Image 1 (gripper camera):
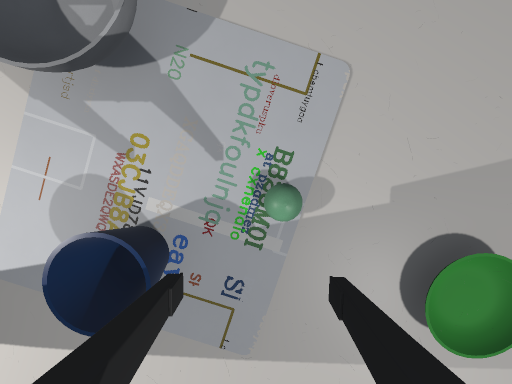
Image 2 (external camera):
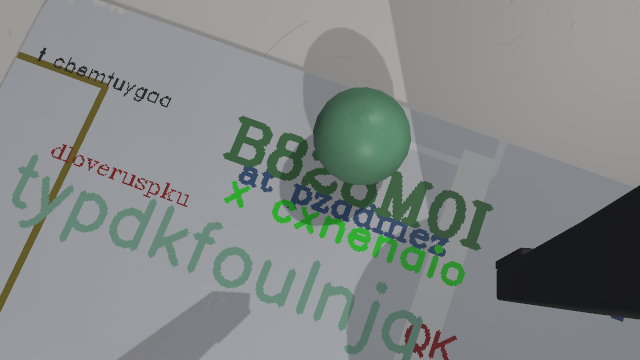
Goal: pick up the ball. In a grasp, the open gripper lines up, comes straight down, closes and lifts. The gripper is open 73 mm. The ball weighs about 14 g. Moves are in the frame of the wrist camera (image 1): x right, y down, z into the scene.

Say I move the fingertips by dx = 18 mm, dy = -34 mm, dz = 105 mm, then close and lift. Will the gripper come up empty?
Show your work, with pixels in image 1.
Open fingertips: (236, 205) and (315, 207)
Their height above the table: 20 mm
Way in: clear.
The fingers overlap it by 16 mm from their tips.
Width at the pads: 35 mm
Once gripped, the pads press on it about 10° from head-on.
Weight: about 14 g
Center of mass: (283, 202), 3 mm horizontally from the middle of where it's gripped
The pads can hold that.
Answer: No

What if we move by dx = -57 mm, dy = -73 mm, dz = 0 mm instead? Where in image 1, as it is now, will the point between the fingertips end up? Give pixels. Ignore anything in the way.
(142, 140)

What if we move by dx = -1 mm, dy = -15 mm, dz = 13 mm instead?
(253, 250)

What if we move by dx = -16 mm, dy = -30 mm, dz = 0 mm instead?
(223, 227)
